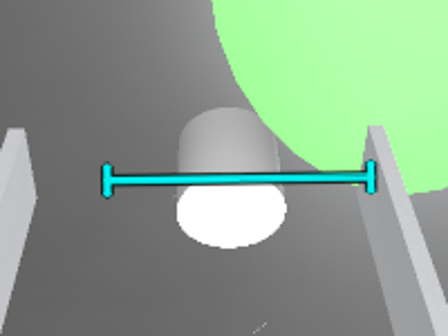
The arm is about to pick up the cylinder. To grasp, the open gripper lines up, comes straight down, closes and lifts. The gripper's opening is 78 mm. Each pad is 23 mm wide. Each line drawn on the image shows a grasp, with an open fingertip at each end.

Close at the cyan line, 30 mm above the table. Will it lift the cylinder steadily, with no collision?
No
